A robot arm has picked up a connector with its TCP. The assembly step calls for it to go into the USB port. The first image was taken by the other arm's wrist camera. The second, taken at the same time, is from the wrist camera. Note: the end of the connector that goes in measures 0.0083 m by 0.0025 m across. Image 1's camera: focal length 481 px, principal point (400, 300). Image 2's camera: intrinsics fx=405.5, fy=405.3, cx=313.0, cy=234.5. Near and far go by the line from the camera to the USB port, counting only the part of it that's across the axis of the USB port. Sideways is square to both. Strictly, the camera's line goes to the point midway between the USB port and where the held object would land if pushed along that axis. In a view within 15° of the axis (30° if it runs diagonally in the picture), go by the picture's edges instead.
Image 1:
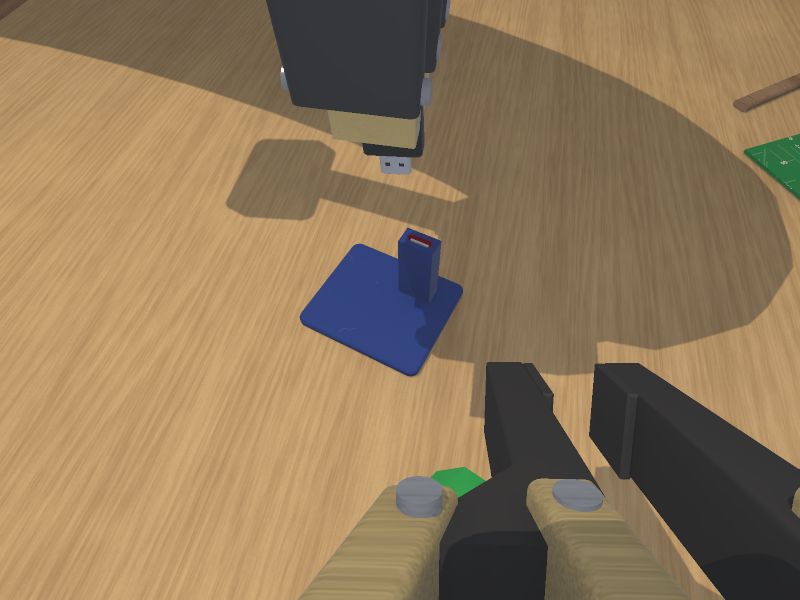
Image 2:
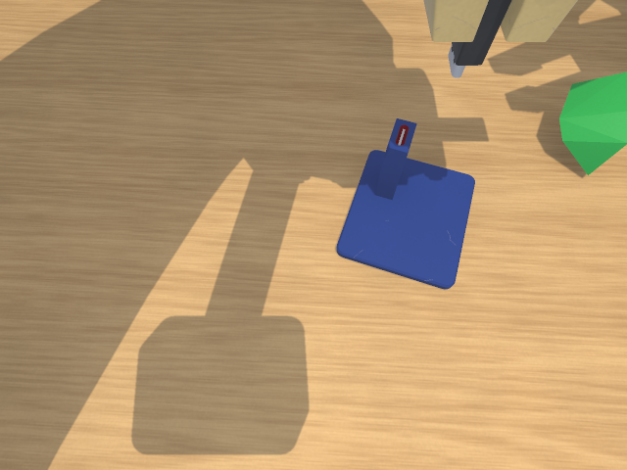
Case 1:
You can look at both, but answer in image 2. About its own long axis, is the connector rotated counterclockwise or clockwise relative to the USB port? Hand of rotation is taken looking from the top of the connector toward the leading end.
Counterclockwise
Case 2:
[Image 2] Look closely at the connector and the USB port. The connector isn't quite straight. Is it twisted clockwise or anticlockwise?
anticlockwise
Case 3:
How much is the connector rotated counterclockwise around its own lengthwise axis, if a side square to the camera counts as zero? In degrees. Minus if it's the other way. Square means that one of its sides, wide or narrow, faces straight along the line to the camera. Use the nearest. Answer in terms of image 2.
+23.2
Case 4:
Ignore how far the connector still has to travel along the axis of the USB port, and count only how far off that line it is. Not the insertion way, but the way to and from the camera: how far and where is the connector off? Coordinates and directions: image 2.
4.2 mm too close to the camera
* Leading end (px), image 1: (396, 171)
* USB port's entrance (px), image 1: (419, 241)
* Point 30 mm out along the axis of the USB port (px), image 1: (422, 169)
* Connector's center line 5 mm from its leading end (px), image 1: (394, 156)
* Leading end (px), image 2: (454, 65)
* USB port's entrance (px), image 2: (402, 135)
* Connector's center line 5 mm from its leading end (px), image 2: (460, 48)
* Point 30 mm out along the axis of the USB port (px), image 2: (425, 57)
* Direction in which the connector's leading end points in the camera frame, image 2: [0.02, 0.38, 0.92]
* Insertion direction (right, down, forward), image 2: [0.00, 0.44, 0.90]
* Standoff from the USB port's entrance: 33.1 mm
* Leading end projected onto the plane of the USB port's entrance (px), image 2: (421, 151)
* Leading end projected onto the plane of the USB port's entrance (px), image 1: (397, 251)
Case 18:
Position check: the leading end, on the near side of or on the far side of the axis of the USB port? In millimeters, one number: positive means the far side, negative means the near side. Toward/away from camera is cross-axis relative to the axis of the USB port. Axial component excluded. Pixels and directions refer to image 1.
-4.5
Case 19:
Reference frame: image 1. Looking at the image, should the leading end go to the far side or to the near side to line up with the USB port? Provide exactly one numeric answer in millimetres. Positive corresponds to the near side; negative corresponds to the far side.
-4.5
